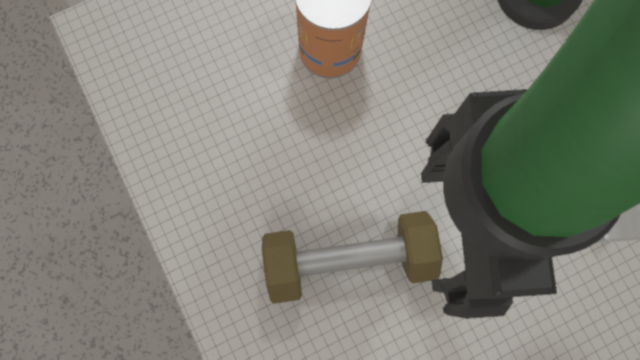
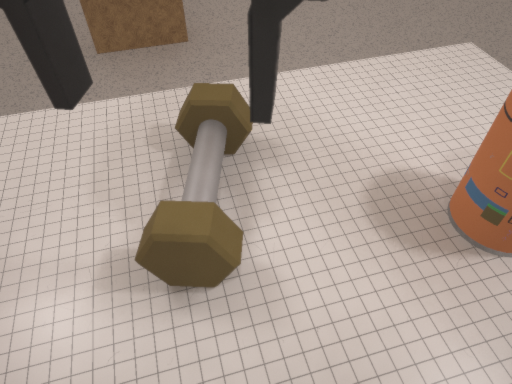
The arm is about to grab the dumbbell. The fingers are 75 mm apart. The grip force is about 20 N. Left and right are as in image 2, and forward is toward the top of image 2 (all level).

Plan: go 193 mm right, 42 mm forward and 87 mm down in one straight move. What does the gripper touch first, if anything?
The can
